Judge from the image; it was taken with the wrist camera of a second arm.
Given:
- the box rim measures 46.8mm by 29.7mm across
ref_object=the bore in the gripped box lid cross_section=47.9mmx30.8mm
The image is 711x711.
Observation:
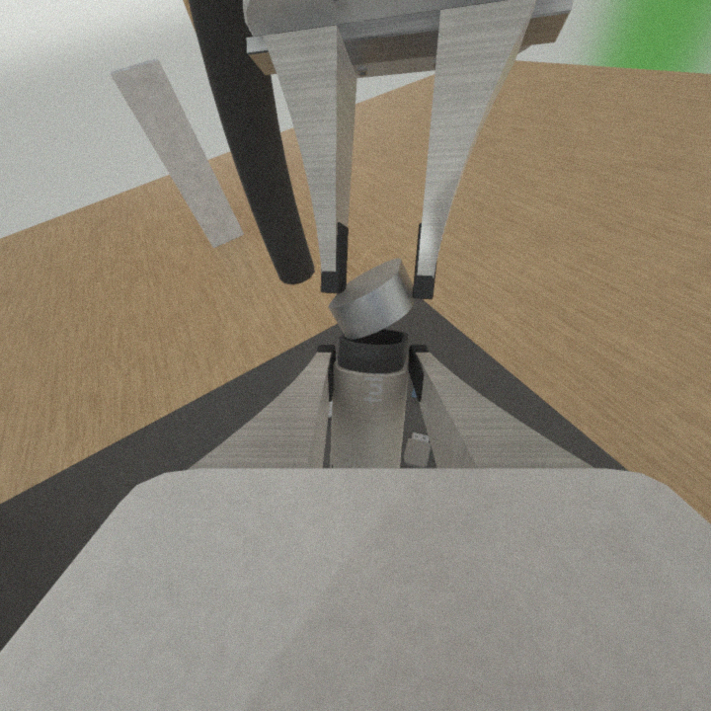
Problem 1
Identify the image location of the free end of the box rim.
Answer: (375, 335)
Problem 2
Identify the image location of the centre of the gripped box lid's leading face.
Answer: (381, 310)
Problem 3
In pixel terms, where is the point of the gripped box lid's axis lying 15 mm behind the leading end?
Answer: (366, 282)
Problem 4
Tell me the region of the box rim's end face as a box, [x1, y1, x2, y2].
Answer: [338, 327, 408, 346]
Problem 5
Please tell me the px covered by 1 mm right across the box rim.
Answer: 2.1
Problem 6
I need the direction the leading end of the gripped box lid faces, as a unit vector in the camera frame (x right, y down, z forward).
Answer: [0.47, 0.81, 0.36]
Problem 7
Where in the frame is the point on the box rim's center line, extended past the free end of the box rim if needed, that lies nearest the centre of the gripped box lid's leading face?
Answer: (377, 311)
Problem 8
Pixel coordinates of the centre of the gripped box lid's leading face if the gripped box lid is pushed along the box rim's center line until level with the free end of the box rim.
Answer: (379, 334)
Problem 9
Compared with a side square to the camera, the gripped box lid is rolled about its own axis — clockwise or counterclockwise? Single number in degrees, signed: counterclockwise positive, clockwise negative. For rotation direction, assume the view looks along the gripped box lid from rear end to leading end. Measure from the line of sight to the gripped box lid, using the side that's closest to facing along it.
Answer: -15
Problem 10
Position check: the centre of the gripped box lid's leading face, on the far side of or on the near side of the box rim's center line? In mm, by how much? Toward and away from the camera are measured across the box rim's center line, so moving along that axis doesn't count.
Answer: Hard to tell from this view: probably between 3 mm to the near side and 9 mm to the far side. I'd look again from closer, or from another side.
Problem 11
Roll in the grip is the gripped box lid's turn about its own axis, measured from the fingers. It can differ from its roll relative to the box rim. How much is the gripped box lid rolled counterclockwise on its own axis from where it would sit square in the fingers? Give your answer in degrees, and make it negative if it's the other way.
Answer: 4
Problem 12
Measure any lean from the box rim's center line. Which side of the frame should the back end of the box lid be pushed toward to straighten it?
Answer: Right
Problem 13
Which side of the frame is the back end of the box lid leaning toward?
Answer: Left
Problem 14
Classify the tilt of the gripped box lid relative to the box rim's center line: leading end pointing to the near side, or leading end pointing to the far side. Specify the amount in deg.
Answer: Far side, 13°
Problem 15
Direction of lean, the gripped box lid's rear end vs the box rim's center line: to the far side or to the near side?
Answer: Near side
